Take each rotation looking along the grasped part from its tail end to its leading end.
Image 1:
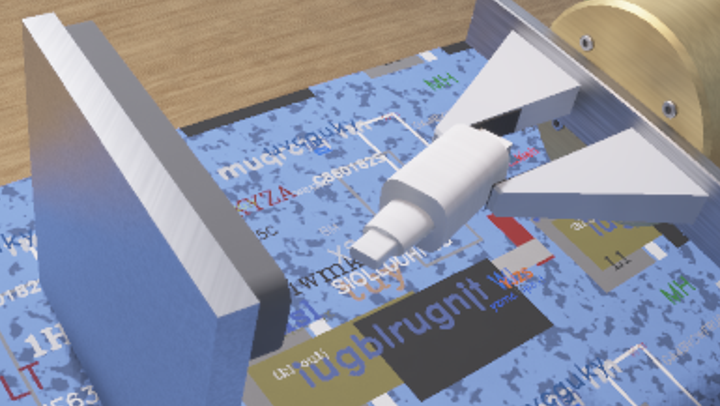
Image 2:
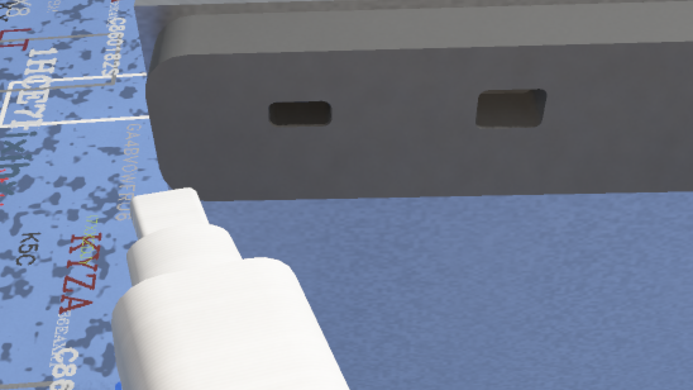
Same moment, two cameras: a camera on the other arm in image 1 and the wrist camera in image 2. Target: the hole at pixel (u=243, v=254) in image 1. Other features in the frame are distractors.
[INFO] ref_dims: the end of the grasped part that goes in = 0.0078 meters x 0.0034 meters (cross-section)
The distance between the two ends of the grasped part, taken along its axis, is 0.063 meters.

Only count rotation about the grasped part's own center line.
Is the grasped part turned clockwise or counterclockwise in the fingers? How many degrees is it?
6° clockwise

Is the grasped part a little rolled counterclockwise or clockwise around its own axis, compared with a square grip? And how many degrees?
6° clockwise
